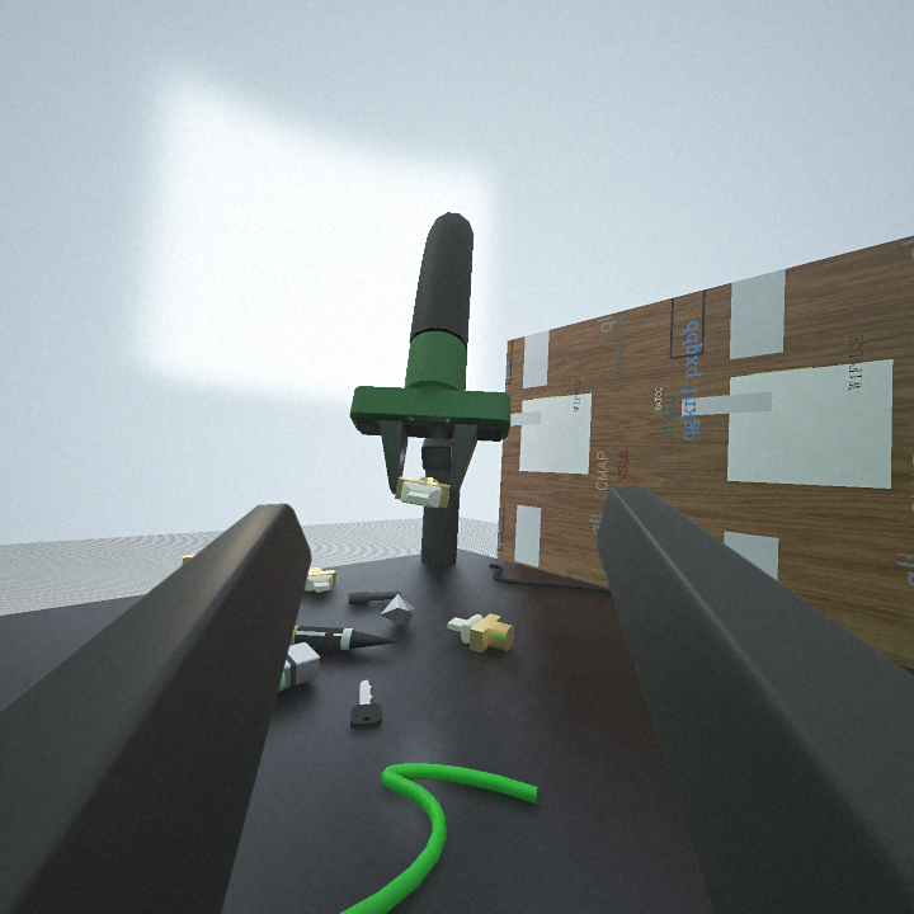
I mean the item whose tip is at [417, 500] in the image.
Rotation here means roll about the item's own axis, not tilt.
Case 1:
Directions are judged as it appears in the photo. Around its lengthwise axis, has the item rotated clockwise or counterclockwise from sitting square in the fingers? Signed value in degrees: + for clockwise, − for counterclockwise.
+7
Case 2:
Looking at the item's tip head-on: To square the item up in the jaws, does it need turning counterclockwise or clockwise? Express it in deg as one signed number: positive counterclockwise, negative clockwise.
+7
